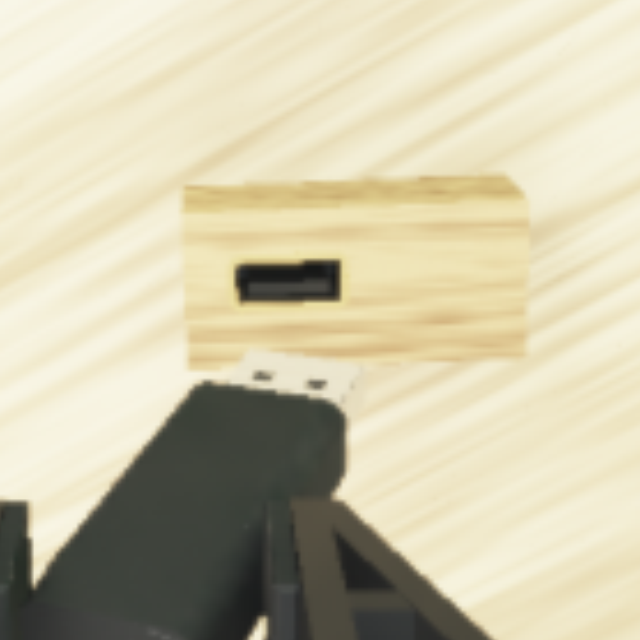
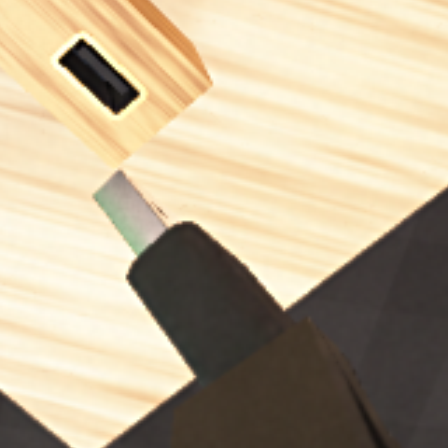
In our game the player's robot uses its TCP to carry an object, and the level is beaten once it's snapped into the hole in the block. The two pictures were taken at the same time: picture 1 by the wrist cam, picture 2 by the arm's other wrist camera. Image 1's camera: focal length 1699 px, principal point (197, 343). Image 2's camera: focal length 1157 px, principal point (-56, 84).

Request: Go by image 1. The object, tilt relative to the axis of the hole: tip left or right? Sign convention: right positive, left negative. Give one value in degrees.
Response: +22
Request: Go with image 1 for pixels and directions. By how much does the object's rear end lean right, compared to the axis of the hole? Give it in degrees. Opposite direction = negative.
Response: -22
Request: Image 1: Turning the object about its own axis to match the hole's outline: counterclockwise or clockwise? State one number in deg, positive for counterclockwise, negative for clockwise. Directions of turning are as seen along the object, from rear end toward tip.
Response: +2
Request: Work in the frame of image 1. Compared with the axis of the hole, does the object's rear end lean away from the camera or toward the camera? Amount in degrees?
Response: away, 5°
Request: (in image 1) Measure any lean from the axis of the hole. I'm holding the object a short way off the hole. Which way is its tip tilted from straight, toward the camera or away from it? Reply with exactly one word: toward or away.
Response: toward
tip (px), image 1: (307, 375)
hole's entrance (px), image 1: (288, 282)
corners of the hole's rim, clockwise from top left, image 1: (235, 263), (341, 259), (341, 300), (236, 305)
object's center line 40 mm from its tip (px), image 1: (154, 594)
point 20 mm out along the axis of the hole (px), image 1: (298, 330)
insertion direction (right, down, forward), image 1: [0.00, -0.29, 0.96]
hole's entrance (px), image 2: (99, 77)
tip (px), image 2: (133, 204)
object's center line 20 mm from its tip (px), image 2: (227, 323)
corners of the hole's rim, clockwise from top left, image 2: (55, 60), (82, 36), (142, 93), (116, 116)
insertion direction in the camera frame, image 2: [0.01, -0.40, 0.91]
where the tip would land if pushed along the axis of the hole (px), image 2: (98, 77)
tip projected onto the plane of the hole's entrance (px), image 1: (288, 281)
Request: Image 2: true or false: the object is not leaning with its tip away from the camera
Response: true
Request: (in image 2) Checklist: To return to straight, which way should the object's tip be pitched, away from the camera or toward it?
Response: The tip should be pitched 15° away from the camera.
